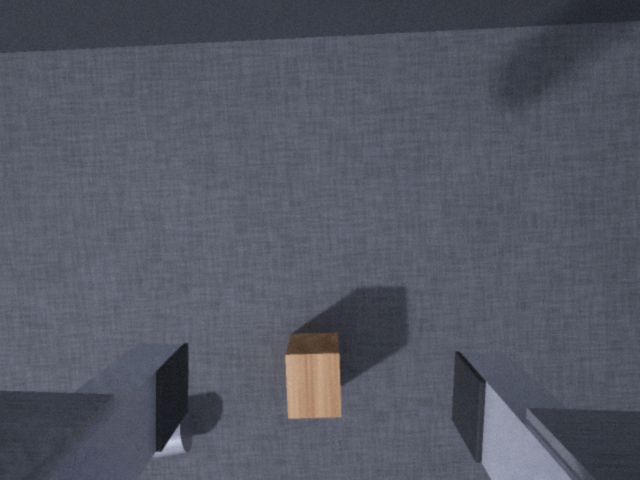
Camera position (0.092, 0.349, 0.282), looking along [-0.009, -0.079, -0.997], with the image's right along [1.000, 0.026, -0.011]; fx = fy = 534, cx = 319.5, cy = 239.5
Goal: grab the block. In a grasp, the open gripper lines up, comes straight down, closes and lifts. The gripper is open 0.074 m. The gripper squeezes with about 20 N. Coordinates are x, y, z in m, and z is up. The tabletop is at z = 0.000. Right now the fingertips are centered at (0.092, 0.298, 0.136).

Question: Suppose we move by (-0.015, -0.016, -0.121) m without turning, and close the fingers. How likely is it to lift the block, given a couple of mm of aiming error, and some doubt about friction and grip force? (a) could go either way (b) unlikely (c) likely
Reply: a

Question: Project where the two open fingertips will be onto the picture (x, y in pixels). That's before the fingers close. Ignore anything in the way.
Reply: (220, 326) and (365, 331)

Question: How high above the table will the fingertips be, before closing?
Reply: 0.015 m

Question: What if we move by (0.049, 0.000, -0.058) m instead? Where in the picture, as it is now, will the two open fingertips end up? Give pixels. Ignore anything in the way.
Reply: (354, 331) and (545, 337)
